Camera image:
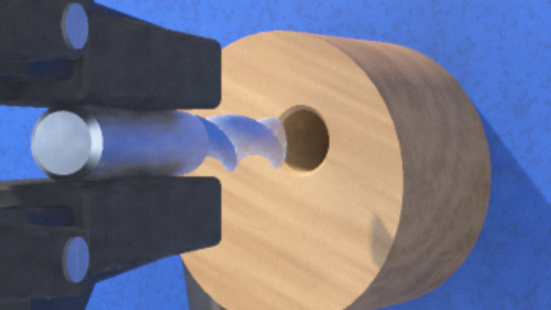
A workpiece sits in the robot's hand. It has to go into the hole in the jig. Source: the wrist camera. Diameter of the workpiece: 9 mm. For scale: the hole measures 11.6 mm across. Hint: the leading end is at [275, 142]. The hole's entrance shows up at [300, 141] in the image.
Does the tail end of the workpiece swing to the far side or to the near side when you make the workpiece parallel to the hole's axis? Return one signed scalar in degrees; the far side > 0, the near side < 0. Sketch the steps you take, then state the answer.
Leading end at [275, 142]
50 mm back along its center line: [156, 142]
If it were straight, that would be at [61, 145]
The difference has a component of 82.6 px to the near side
At about 5.41 px/mm, that's 82.6 / 5.41 = 15.3 mm
Its tail end leans asin(15.3 / 50) = 18° that way, so its leading end points to the far side
Answer: 18
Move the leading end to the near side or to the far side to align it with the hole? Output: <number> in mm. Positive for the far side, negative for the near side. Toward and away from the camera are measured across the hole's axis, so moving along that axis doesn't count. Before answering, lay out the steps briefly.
Leading end at [275, 142], hole at [300, 141]
Gap along the axis ≈ 11.4 mm
Pushed straight in, it lands at [312, 142]
Its miss has a component of 11.9 px to the near side
Scale that way ≈ 4.49 px/mm
Offset = 11.9 / 4.49 = 2.7 mm
Answer: 2.7
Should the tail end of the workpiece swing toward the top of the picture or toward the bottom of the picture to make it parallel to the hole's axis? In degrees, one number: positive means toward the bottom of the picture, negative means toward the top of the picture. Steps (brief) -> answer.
Leading end at [275, 142]
50 mm back along its center line: [156, 142]
If it were straight, that would be at [61, 145]
The difference has a component of 1.5 px toward the top of the picture
At about 7.34 px/mm, that's 1.5 / 7.34 = 0.2 mm
Its tail end leans asin(0.2 / 50) = 0° that way
Answer: 0
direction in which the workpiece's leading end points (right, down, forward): [0.23, -0.01, 0.97]
